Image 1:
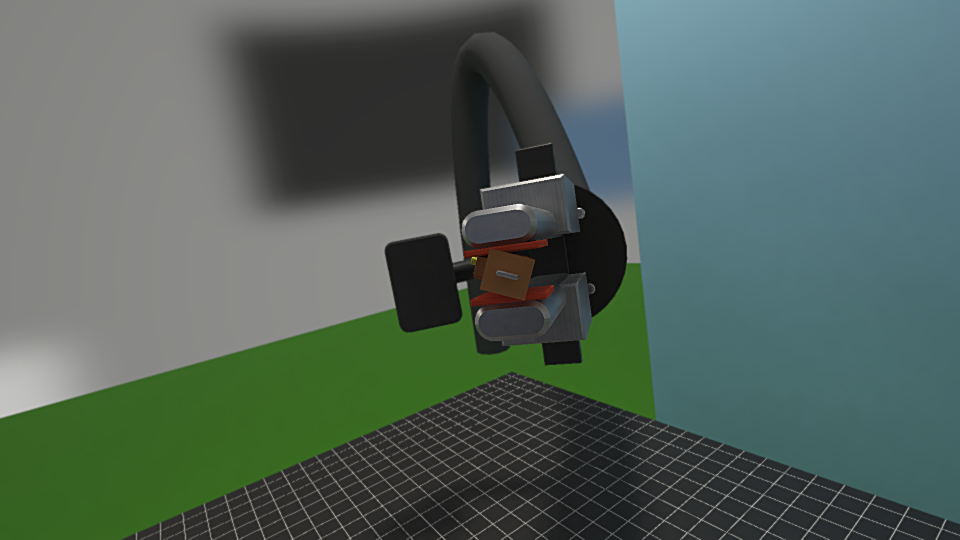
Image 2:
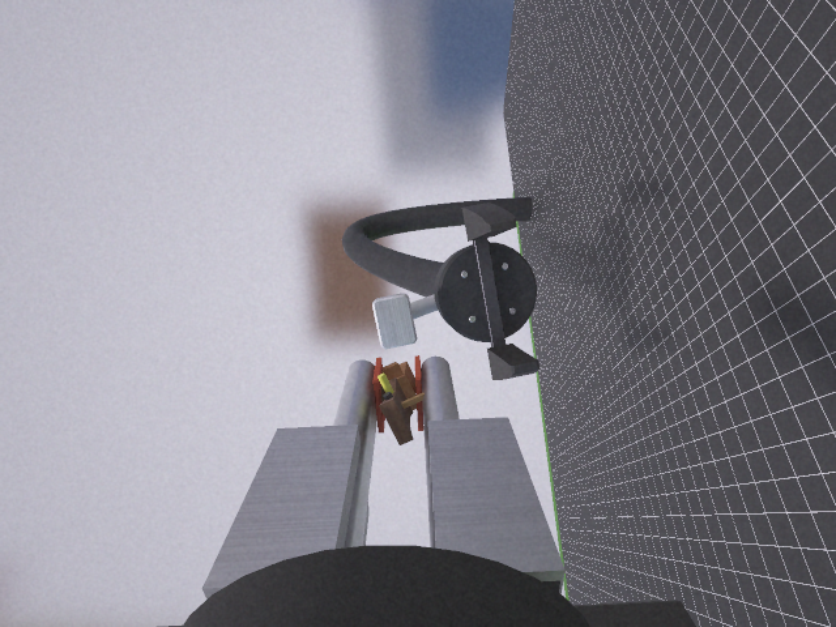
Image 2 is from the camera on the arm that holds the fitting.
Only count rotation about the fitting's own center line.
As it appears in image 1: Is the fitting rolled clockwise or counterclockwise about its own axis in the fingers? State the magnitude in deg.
22° clockwise
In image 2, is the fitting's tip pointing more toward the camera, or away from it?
away
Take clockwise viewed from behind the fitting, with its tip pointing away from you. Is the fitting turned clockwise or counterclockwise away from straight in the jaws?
counterclockwise
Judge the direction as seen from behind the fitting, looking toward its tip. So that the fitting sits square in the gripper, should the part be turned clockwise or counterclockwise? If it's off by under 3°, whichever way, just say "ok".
clockwise
